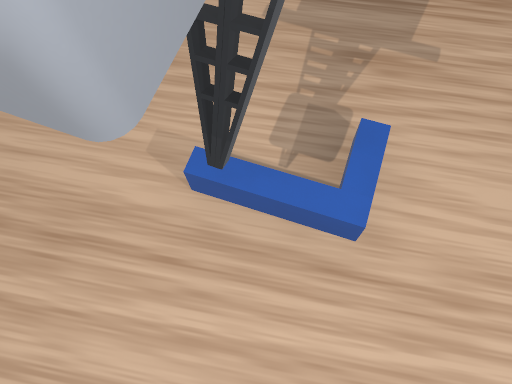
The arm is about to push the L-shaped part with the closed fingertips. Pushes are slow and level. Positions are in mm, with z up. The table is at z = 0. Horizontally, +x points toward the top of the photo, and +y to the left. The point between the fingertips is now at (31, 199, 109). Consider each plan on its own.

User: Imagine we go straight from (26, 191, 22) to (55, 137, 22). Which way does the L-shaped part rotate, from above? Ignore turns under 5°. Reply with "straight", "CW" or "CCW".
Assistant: CCW

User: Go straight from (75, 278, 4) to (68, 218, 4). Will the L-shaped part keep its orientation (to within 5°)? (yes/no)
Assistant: yes
